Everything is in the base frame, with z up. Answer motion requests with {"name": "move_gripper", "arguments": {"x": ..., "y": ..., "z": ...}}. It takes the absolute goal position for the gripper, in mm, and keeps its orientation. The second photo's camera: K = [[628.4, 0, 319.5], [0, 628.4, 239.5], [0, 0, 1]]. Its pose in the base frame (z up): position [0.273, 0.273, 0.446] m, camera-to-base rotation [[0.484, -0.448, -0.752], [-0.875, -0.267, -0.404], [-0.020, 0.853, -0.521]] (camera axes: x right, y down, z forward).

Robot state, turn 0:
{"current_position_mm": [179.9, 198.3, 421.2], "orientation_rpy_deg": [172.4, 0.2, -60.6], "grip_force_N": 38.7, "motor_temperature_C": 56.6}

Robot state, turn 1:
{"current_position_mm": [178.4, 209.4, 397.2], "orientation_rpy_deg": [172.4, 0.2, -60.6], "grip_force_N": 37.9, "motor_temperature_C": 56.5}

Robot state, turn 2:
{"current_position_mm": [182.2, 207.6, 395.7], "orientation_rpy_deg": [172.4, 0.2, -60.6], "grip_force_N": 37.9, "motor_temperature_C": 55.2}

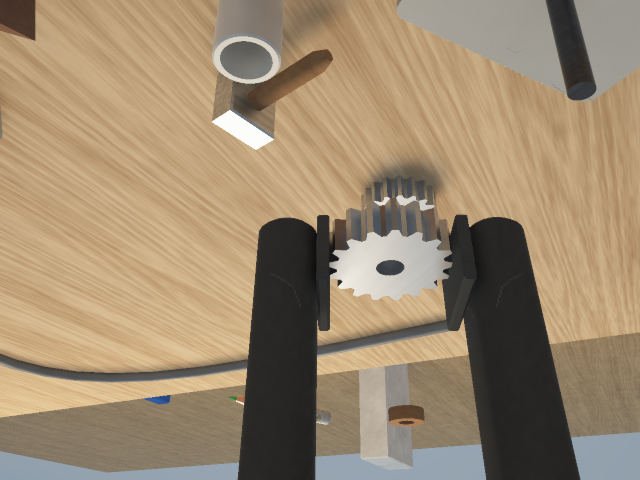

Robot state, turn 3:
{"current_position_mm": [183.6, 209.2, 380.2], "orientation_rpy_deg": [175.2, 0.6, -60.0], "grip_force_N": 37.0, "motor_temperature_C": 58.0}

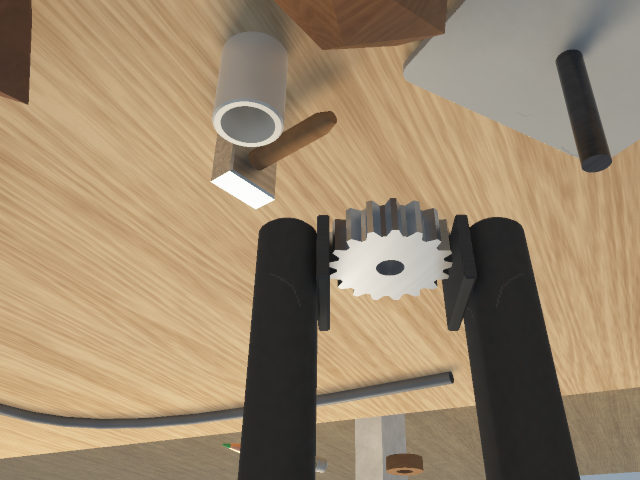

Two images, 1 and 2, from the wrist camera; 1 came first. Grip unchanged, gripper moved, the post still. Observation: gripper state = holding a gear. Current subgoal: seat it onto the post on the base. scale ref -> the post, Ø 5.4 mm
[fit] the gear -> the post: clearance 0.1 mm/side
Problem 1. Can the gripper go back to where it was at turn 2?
{"name": "move_gripper", "arguments": {"x": 182.2, "y": 207.6, "z": 395.7}}

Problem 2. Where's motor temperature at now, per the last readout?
58.0 C
